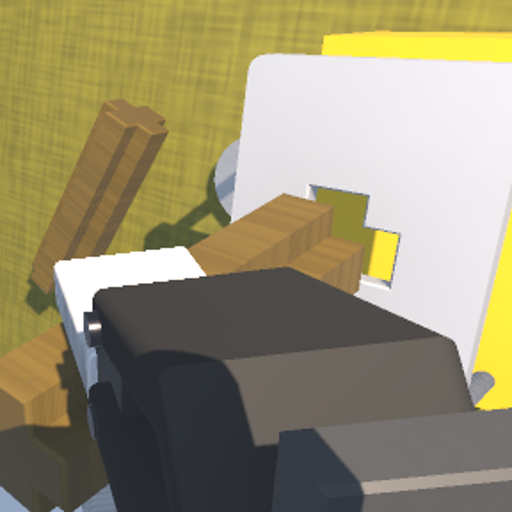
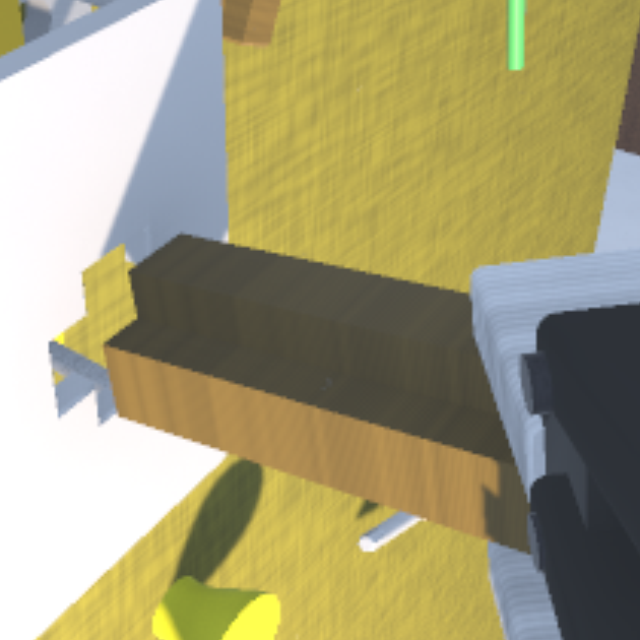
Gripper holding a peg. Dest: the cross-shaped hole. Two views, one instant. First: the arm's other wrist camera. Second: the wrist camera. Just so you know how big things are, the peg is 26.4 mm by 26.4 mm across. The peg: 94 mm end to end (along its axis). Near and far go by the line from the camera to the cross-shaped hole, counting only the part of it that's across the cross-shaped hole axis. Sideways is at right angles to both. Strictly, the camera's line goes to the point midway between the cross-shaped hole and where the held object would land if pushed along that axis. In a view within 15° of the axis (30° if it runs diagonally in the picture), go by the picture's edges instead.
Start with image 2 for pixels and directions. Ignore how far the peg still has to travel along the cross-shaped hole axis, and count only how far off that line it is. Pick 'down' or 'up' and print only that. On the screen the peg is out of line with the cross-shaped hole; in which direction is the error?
up

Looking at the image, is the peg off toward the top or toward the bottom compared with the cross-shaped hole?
It's off toward the top of the image.

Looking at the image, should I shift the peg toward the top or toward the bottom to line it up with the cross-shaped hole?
Shift it toward the bottom of the image.

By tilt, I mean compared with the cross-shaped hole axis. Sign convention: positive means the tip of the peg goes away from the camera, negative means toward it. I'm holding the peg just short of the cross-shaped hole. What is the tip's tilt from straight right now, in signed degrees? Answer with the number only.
5.7

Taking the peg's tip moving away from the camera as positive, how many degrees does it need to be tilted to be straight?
-5.7°

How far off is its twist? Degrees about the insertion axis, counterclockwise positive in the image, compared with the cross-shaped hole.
-2.5

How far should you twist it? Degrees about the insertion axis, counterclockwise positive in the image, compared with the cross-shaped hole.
+2.5

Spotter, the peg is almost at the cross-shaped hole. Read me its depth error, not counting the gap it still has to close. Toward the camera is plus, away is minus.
-2 mm

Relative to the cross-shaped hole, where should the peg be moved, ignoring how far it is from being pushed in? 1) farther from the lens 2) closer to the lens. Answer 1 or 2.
2

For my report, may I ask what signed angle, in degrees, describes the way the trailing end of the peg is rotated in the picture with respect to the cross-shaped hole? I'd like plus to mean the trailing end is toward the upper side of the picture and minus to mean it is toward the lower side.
+8.9°

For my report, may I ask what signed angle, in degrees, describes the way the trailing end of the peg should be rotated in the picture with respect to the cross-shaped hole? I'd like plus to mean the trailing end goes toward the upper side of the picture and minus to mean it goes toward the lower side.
-8.9°

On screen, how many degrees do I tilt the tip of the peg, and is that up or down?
8.9°, up
